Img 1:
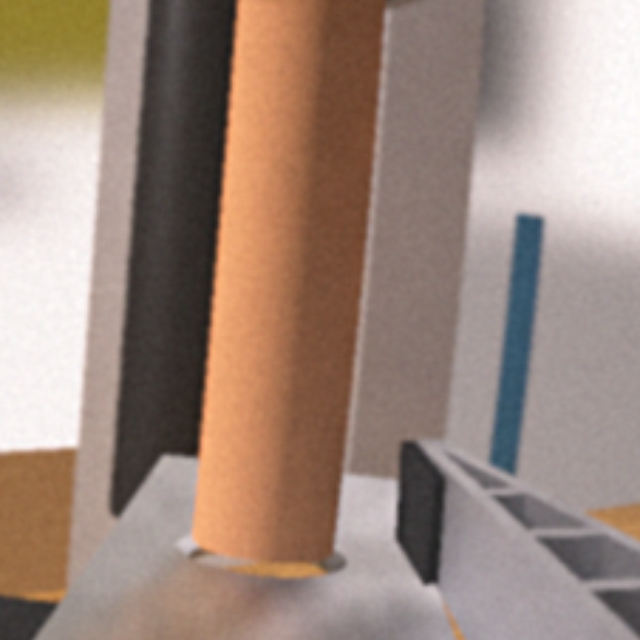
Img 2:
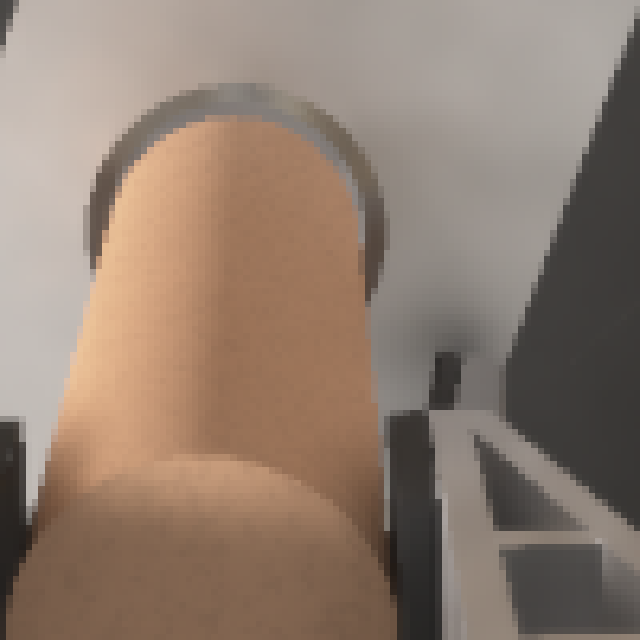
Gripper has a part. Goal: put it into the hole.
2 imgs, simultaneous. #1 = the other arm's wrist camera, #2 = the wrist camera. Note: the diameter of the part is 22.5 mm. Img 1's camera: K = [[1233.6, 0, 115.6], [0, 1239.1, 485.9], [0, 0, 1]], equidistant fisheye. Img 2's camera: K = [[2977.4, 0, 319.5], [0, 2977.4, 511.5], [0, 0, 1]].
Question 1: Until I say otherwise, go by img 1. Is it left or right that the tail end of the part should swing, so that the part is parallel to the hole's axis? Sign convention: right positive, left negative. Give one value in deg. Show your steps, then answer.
Tip at (263, 543)
50 mm back along its center line: (294, 223)
If it were straight, that would be at (294, 223)
The difference has a component of 0.7 px right
At about 6.57 px/mm, that's 0.7 / 6.57 = 0.1 mm
Its tail end leans asin(0.1 / 50) = 0° that way
Answer: 0
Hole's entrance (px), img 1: (262, 552)
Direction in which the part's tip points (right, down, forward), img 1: [-0.08, 0.98, 0.21]
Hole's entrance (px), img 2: (236, 233)
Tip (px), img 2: (234, 240)
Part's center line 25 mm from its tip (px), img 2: (229, 308)
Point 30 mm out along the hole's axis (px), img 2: (229, 314)
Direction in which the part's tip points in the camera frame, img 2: [-0.01, -0.31, 0.95]
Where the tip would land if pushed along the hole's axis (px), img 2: (234, 236)
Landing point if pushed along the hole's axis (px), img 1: (262, 553)
